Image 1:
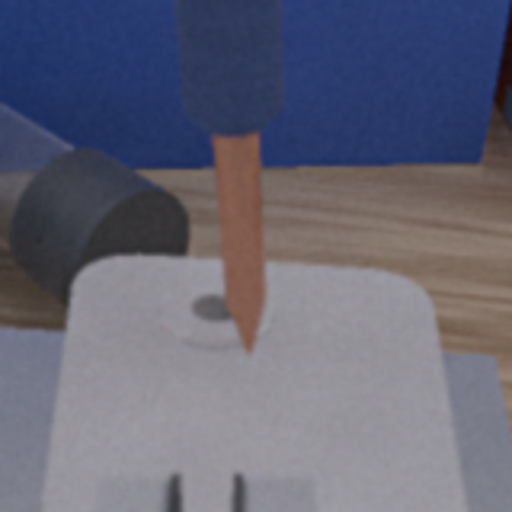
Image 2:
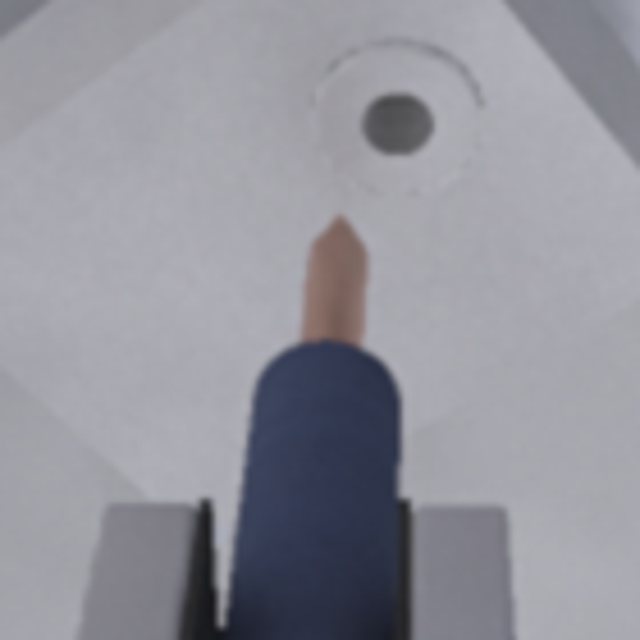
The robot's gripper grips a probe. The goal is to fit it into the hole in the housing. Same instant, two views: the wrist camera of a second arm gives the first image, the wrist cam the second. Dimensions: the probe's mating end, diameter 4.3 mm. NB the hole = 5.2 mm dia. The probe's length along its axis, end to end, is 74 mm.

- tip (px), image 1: (249, 352)
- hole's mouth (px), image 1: (215, 308)
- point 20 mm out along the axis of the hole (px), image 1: (226, 137)
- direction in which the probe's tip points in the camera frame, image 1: [0.04, 0.80, 0.60]
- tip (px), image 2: (340, 217)
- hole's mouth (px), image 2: (397, 124)
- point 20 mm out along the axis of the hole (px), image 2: (399, 291)
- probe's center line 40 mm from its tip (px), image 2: (318, 524)
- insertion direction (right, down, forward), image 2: [-0.01, -0.68, 0.73]
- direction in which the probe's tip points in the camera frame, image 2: [0.00, -0.57, 0.82]
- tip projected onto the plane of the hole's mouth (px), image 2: (340, 216)
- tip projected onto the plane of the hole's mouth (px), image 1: (249, 354)
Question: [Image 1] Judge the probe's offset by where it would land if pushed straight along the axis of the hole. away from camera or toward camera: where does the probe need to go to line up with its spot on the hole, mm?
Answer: away from camera, 7.8 mm
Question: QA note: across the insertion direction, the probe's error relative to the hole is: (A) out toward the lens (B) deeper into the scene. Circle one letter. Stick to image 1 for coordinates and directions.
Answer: A
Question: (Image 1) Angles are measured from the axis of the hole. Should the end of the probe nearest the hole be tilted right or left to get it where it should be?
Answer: left
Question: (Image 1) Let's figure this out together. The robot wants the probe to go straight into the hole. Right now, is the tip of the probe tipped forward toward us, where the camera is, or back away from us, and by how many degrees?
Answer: Forward toward us, 4 degrees.
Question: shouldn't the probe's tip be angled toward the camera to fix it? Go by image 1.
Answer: no
